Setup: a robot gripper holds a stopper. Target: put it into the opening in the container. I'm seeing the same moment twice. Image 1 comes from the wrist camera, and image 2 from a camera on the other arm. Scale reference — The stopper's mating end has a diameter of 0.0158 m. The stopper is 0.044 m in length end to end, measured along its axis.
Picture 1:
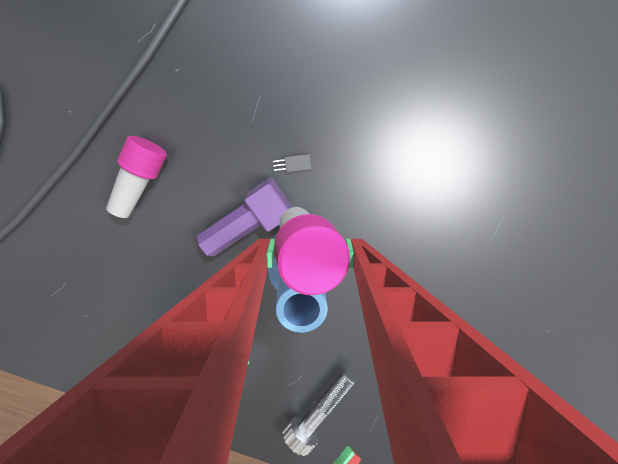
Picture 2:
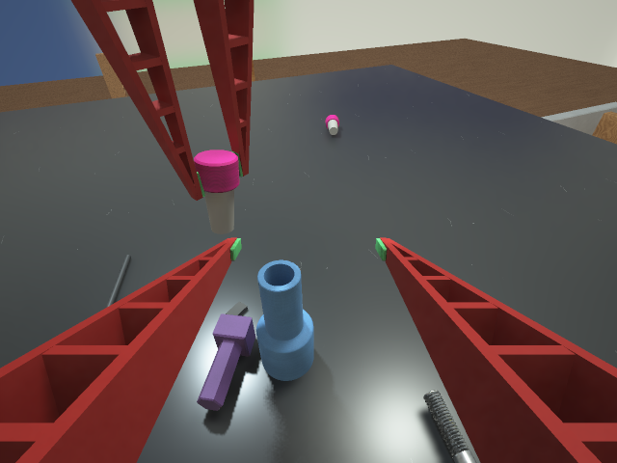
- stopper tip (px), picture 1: [295, 222]
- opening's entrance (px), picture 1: [301, 310]
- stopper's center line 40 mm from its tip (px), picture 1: [312, 258]
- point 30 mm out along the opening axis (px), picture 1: [302, 347]
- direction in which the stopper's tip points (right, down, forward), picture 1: [-0.17, -0.29, 0.94]
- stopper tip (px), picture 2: [222, 228]
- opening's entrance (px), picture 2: [279, 274]
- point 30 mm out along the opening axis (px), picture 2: [274, 230]
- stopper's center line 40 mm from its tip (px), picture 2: [216, 162]
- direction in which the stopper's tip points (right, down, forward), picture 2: [-0.06, 0.84, 0.54]
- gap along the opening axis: 10.7 mm
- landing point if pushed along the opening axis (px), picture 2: [225, 242]
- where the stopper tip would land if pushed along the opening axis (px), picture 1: [295, 215]
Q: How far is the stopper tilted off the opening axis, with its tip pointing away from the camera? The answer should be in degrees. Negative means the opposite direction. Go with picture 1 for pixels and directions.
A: 0
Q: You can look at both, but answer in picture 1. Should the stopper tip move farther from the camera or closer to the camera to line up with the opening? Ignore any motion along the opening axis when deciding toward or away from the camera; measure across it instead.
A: farther
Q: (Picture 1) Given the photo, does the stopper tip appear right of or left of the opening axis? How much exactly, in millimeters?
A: left, 1.5 mm
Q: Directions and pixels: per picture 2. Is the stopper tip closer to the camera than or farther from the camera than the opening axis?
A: farther
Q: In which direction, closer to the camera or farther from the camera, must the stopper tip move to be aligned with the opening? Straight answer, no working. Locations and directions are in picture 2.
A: closer
